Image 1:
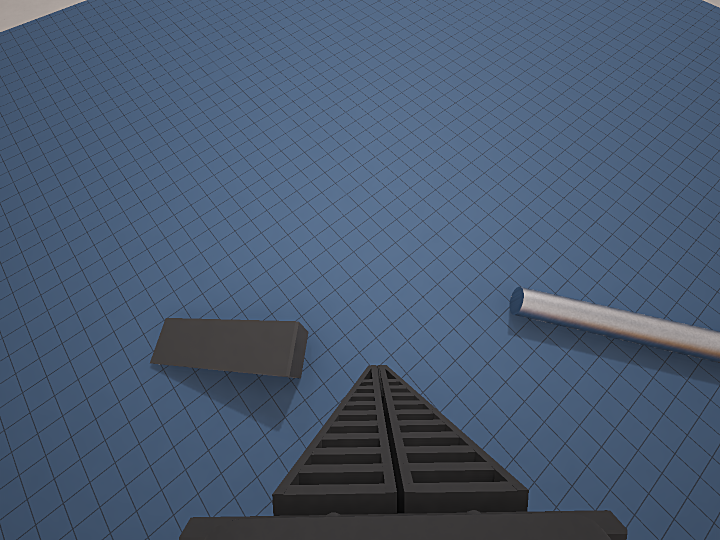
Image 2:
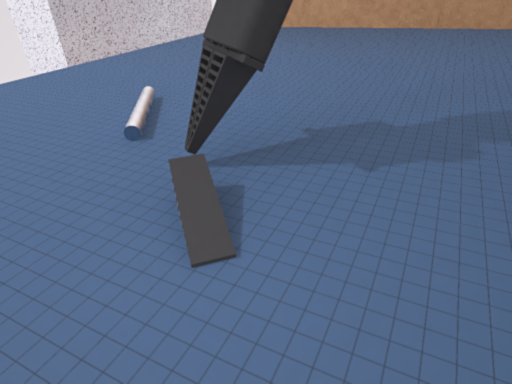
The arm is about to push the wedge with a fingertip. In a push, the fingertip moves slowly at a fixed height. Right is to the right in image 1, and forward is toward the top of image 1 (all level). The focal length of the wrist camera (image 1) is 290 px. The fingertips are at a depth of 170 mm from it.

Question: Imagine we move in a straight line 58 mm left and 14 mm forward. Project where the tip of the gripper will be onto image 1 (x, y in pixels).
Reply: (281, 348)

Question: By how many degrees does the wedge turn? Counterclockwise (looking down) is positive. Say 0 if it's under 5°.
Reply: 0

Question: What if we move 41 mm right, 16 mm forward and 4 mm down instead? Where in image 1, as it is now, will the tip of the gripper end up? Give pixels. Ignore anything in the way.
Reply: (443, 346)

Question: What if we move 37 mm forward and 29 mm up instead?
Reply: (378, 296)

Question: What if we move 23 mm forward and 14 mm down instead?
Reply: (375, 336)
